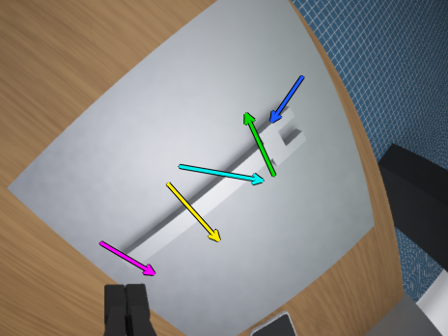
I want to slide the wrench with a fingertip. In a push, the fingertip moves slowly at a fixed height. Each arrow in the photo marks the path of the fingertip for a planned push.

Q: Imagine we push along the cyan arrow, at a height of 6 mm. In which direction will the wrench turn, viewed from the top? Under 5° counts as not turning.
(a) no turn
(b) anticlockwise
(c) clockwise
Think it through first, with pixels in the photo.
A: The push goes from [180, 166] to [261, 180].
In the photo, it goes mostly right.
The center of mass is at [220, 187].
The push's line passes above the center of mass.
Pushing right, above the center of mass, turns it clockwise.
Answer: c
